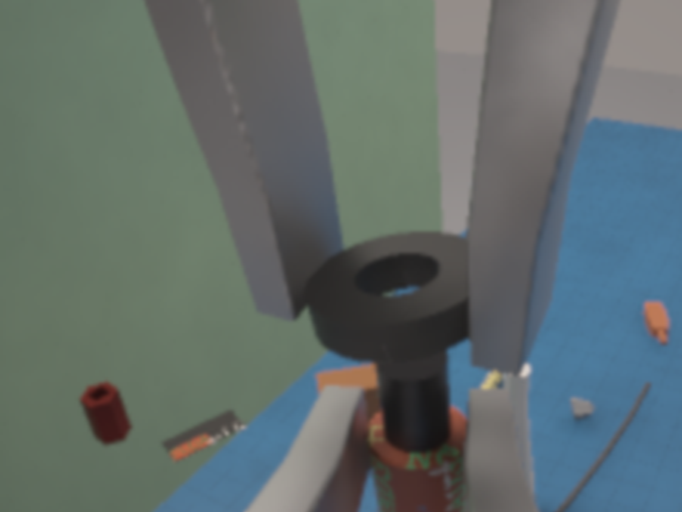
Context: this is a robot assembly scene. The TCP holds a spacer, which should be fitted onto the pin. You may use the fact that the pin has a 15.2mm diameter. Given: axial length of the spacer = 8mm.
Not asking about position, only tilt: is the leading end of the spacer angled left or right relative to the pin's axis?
right

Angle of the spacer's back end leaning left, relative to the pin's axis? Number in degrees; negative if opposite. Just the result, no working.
+5

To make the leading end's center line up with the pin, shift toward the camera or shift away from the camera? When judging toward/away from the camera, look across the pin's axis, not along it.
away

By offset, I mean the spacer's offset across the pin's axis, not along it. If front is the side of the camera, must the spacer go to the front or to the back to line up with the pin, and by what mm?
To the back, 7 mm.

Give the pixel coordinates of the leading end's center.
x=404, y=310

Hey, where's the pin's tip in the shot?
x=411, y=357

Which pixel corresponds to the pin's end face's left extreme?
x=374, y=360

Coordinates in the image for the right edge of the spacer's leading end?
x=495, y=295

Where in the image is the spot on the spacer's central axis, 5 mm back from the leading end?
x=399, y=286

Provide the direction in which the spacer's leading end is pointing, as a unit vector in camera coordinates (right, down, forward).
[0.10, 0.88, 0.46]

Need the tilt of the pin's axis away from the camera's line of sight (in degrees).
54°

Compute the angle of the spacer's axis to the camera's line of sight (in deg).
60°

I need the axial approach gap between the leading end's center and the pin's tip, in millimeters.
16 mm

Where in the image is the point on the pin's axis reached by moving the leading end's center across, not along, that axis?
x=405, y=289

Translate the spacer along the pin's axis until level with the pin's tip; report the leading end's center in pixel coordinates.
x=410, y=379
